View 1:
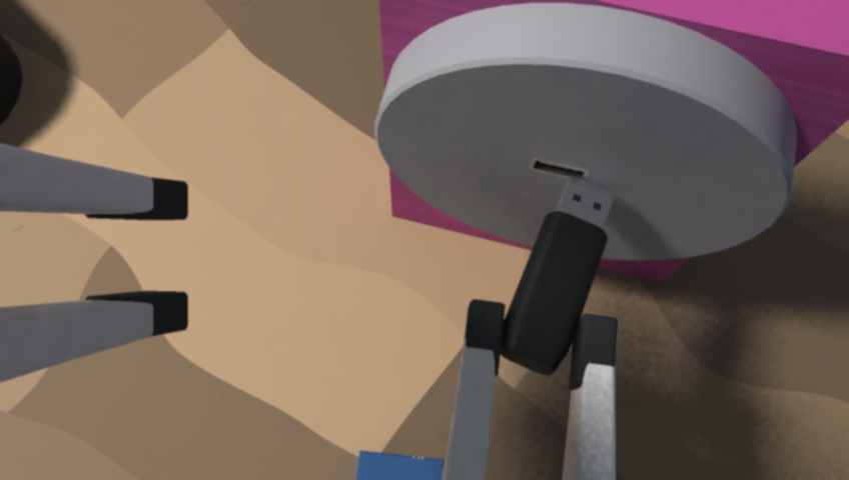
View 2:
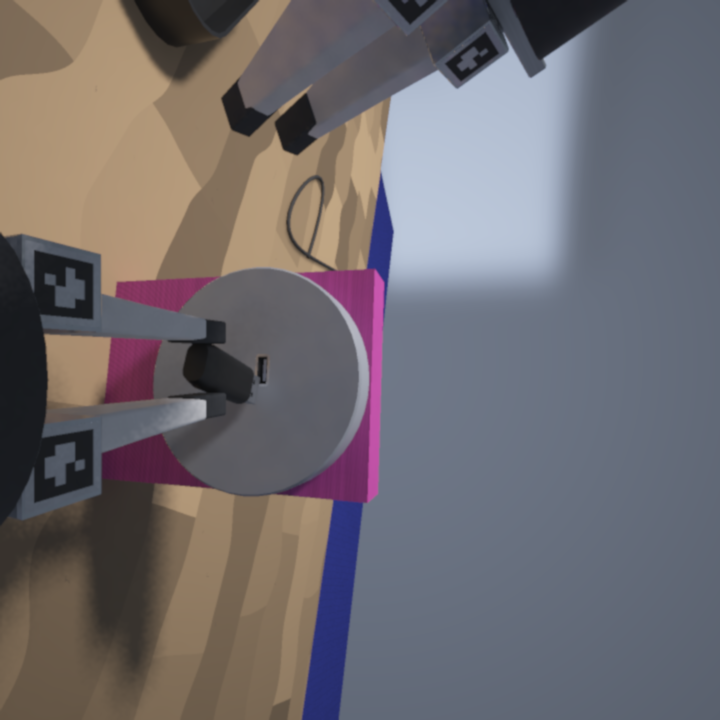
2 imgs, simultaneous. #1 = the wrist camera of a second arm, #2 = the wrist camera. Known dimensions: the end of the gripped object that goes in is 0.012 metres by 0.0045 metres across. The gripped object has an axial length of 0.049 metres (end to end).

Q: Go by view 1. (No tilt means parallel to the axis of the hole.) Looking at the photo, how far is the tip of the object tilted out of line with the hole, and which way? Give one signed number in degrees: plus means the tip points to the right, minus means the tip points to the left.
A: 8.0°

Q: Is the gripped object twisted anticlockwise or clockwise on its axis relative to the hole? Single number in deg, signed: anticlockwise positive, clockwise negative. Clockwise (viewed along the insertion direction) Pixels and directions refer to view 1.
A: -2.9
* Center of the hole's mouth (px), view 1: (558, 169)
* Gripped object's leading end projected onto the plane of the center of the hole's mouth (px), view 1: (592, 183)
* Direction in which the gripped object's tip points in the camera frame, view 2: [0.15, 0.27, 0.95]

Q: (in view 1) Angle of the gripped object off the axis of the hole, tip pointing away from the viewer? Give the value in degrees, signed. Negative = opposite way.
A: 6.6

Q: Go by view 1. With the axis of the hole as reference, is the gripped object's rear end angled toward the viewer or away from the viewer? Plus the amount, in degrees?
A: Toward, 6.6°

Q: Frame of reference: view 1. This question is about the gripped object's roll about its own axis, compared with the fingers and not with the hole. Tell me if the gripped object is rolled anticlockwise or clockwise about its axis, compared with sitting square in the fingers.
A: Clockwise
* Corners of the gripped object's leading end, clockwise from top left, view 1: (571, 174), (616, 193), (610, 201), (566, 182)
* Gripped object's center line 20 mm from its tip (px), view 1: (566, 254)

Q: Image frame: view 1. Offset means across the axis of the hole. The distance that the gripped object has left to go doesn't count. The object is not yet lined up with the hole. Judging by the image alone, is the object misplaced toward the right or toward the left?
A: Toward the right

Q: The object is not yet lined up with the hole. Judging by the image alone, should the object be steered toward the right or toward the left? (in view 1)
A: Toward the left
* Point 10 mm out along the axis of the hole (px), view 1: (550, 205)
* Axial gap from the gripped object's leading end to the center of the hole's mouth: 1.2 mm
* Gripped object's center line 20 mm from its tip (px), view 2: (233, 380)
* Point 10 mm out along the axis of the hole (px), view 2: (250, 368)
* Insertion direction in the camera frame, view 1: [0.25, -0.91, 0.33]
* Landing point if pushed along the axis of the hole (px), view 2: (254, 390)
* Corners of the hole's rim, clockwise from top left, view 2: (258, 356), (267, 356), (266, 384), (256, 383)
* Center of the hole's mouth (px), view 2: (262, 370)
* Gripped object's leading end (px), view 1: (591, 187)
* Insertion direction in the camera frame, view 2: [0.25, 0.12, 0.96]
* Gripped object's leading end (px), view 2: (253, 390)

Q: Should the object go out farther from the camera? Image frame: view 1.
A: No

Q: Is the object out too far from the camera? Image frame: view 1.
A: Yes

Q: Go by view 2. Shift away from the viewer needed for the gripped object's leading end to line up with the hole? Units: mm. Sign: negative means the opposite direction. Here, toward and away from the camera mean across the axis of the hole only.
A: -2.0

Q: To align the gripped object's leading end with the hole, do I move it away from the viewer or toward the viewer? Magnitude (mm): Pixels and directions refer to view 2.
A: Toward, 2.0 mm

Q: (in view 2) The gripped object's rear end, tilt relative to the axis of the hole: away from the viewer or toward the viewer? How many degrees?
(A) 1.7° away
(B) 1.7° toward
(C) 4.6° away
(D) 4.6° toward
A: D

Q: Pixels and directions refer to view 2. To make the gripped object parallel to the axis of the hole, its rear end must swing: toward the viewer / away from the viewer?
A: Away
